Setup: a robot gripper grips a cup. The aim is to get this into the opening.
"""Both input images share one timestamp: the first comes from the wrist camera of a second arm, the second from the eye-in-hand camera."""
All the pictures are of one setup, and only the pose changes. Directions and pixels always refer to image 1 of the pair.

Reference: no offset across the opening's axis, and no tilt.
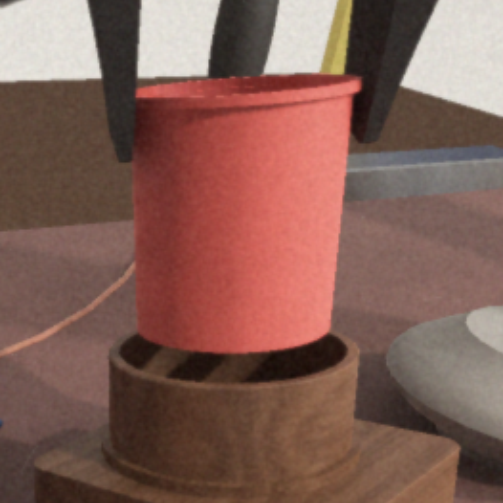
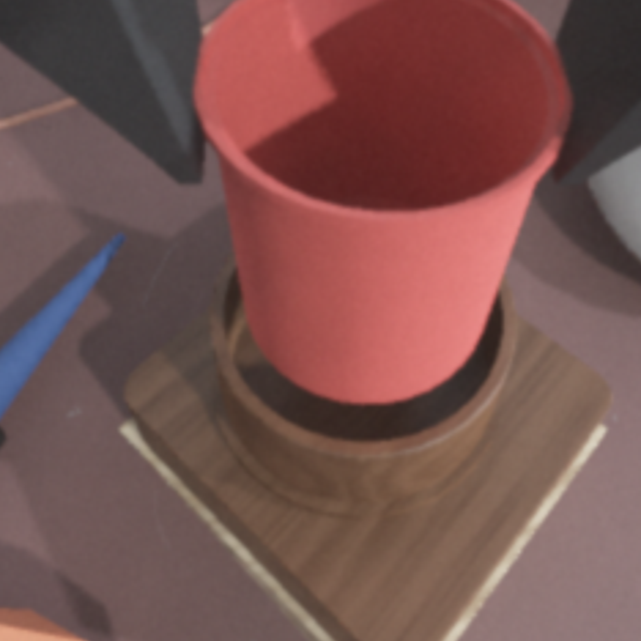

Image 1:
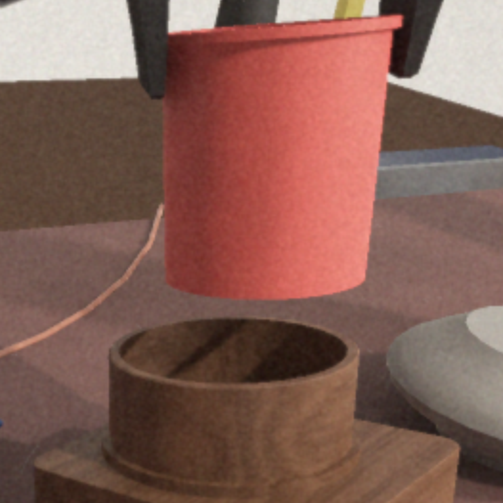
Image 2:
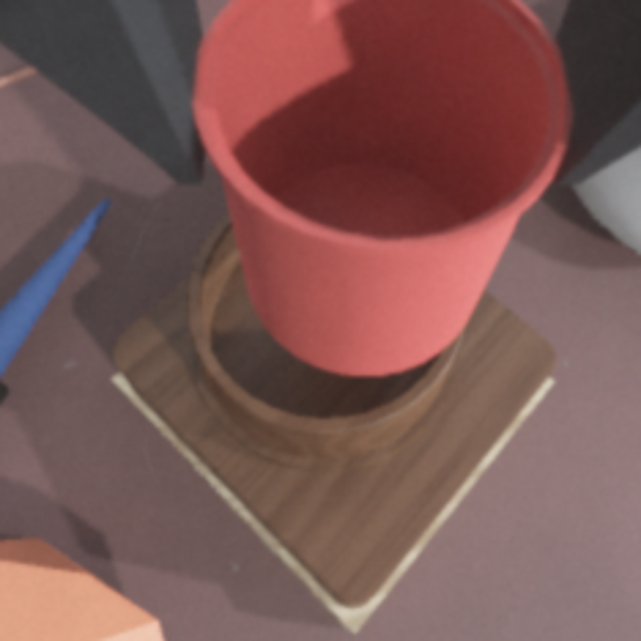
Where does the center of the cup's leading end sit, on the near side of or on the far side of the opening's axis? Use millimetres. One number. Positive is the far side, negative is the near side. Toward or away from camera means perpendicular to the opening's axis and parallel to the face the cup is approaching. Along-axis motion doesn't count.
-0.1
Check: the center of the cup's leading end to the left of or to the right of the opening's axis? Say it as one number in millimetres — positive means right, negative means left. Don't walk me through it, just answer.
6.4
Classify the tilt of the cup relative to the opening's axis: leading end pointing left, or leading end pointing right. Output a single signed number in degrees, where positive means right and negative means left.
0

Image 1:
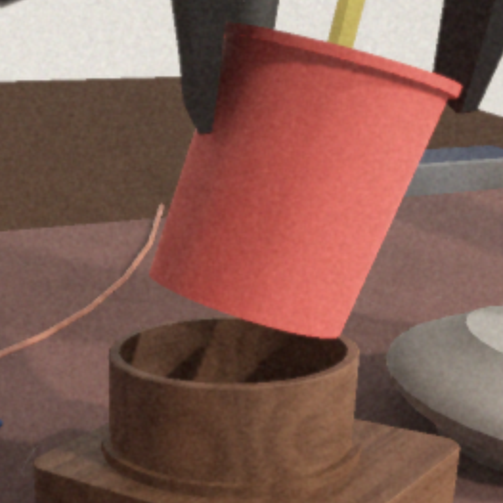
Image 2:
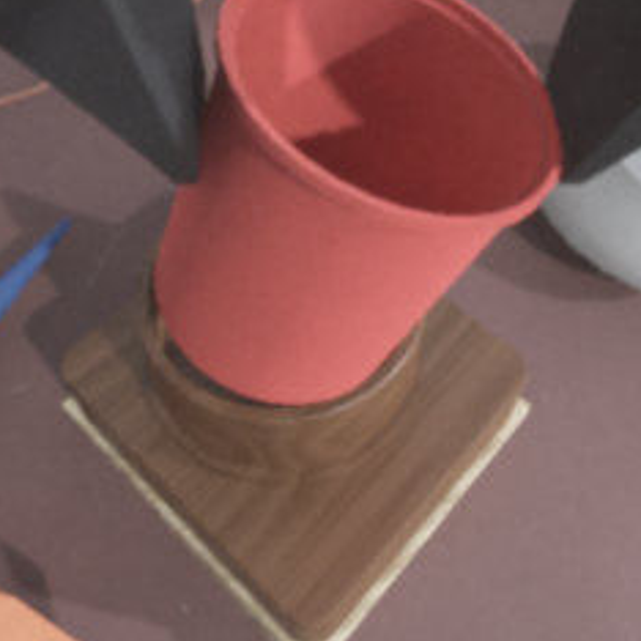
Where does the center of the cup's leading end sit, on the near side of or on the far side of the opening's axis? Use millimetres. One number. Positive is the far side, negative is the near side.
-9.0
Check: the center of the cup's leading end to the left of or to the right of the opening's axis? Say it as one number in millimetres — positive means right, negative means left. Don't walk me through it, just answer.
2.4
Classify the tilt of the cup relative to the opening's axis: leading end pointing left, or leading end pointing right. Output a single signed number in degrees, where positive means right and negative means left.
-19
